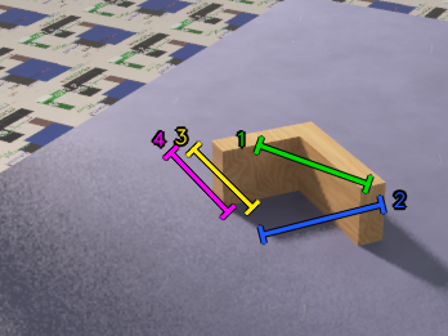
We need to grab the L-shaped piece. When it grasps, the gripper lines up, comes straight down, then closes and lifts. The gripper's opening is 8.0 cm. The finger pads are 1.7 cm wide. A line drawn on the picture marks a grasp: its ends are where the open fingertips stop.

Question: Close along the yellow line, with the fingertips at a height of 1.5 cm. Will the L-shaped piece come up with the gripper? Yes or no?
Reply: Yes
